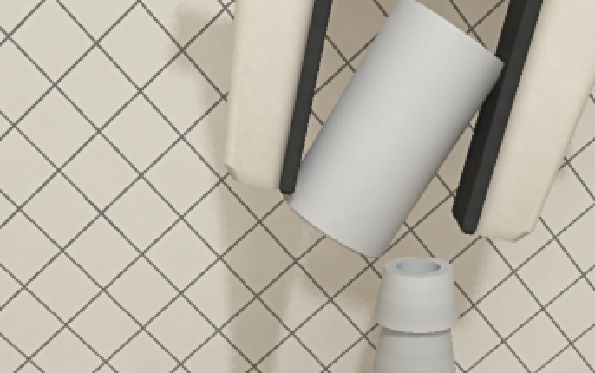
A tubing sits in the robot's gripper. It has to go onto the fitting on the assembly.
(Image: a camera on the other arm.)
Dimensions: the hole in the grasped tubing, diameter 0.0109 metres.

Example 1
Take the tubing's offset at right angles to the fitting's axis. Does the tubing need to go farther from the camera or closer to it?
Closer to the camera, by 2.9 mm.
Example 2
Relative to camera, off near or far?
Far
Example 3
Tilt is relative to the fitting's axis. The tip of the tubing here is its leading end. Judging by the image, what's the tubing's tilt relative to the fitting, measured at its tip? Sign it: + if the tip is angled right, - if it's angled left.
-32°
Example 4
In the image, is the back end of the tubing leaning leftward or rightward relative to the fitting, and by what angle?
Rightward, 32°
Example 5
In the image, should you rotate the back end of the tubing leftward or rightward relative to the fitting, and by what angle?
Leftward, 32°
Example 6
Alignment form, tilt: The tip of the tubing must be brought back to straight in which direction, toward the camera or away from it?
The tip must be brought back 4° away from the camera.
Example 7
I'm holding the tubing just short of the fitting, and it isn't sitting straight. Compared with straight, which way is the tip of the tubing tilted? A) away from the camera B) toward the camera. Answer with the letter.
B
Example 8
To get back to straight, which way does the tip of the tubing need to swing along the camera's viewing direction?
Away from the camera
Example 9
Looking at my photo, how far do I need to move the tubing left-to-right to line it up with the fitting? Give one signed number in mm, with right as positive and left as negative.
+10.5 mm
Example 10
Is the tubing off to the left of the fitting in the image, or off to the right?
It's off to the left.
